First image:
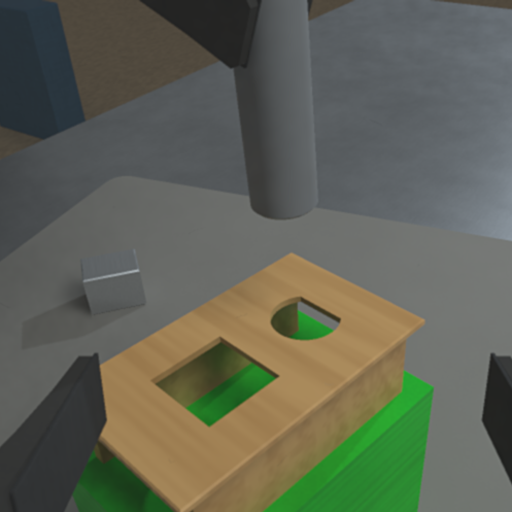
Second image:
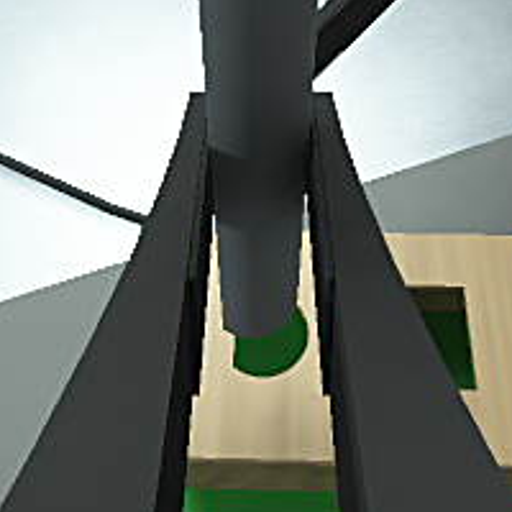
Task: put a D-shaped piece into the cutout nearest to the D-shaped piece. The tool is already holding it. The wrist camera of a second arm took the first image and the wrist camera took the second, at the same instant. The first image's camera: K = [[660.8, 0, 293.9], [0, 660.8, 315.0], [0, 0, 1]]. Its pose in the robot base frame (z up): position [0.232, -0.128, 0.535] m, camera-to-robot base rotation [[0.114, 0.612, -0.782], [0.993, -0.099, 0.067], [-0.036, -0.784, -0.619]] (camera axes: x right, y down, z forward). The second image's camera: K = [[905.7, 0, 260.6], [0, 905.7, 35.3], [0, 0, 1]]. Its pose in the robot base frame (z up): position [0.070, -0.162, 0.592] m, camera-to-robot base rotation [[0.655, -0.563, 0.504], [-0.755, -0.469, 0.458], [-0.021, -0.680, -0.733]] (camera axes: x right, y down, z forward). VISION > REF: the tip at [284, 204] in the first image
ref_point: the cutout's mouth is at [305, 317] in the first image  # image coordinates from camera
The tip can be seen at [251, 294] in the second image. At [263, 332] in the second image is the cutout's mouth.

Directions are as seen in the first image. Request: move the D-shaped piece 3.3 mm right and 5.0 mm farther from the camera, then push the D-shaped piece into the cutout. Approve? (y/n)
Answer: No. That move goes the wrong way. Tilt the D-shaped piece's upper end 2° right, pivoting on its tip. Shift the D-shaped piece 3.3 mm right and 5.0 mm closer to the camera. Then guide it straight in.
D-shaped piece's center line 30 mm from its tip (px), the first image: [270, 50]
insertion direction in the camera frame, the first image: [0.04, 0.78, 0.62]
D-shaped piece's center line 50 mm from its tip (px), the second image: [247, 79]
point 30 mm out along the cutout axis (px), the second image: [259, 241]
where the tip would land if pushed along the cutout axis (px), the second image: [255, 365]
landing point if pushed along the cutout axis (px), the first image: [289, 304]
